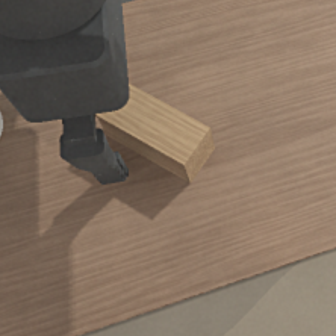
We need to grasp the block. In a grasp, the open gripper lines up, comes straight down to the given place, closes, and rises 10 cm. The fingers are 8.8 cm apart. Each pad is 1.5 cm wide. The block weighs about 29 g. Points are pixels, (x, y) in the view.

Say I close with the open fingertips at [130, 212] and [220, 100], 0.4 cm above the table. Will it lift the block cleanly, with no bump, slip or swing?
Yes.
